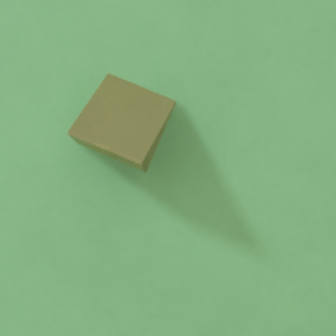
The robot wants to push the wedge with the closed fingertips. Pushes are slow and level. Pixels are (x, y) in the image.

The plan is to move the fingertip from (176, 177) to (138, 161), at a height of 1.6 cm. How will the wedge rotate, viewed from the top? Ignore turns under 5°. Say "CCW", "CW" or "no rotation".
CW

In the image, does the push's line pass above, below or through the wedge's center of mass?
Below it
